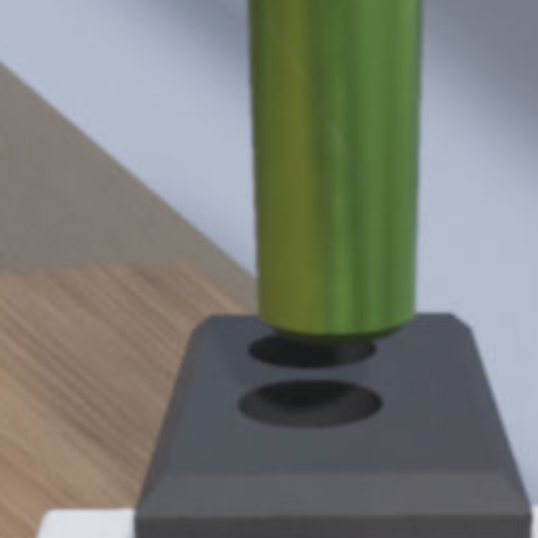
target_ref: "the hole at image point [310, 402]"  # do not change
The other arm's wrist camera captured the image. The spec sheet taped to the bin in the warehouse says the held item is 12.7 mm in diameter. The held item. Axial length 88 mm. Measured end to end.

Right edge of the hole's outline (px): [383, 401]
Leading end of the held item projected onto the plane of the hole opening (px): [337, 435]
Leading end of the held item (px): [336, 326]
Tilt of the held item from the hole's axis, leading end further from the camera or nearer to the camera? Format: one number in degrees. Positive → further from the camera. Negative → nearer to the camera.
0
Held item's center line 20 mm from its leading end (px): [335, 58]
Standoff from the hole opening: 9.3 mm
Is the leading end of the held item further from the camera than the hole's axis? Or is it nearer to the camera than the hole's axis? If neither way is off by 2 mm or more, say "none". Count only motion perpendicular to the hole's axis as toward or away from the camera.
Nearer
